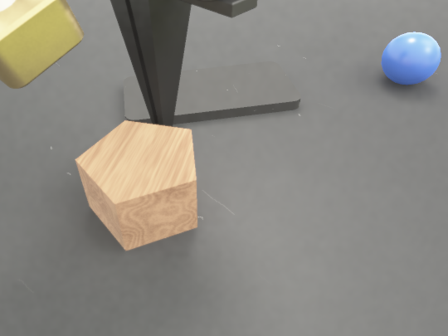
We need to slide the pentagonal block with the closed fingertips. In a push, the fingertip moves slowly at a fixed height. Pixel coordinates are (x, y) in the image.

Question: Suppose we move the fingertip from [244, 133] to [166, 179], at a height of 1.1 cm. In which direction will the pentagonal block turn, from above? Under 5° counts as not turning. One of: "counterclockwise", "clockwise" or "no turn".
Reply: no turn

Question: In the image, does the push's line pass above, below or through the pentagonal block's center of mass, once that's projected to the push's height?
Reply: Through it

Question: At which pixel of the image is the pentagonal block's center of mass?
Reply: [144, 180]

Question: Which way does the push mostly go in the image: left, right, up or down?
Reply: left
